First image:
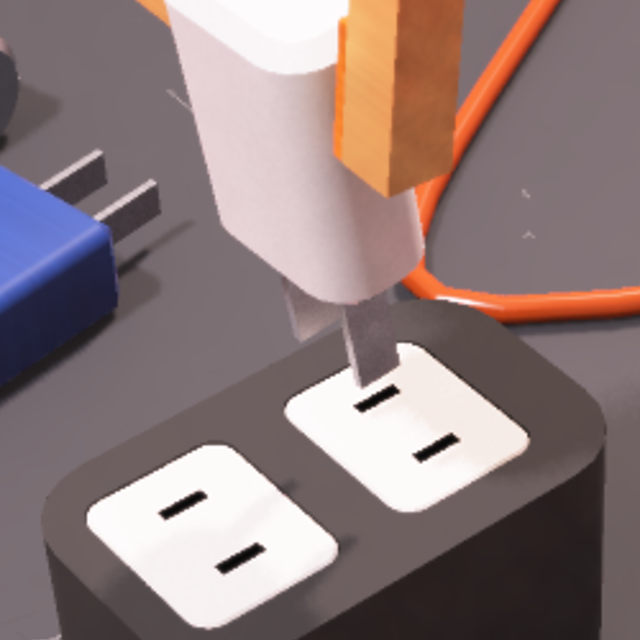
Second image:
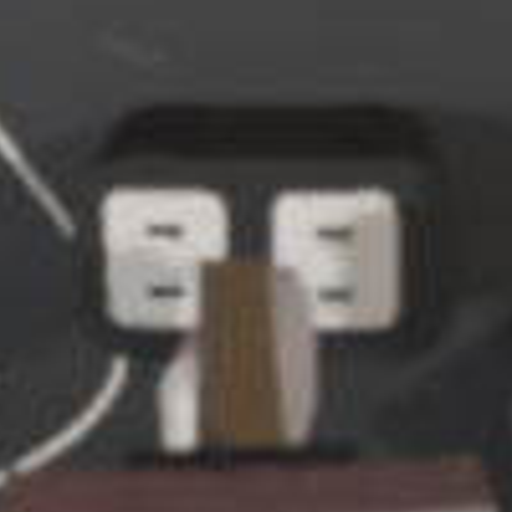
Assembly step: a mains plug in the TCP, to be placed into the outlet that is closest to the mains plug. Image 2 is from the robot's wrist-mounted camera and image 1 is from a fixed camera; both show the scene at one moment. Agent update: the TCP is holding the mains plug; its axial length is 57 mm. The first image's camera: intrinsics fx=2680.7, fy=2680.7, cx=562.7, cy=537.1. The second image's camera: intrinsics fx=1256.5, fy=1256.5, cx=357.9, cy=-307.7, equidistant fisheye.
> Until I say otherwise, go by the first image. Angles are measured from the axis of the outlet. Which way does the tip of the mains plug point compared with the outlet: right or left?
Right

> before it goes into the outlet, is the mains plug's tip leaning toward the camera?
no

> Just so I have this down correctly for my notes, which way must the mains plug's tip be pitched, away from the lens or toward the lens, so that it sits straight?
Toward

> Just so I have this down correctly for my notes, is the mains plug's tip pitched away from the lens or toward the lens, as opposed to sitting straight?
Away

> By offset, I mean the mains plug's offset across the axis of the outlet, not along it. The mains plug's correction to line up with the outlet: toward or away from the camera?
Away

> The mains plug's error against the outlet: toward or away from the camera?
Toward

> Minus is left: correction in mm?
7.1 mm

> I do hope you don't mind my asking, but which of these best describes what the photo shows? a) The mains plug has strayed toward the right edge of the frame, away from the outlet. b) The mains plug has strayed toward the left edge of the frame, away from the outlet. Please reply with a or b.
b
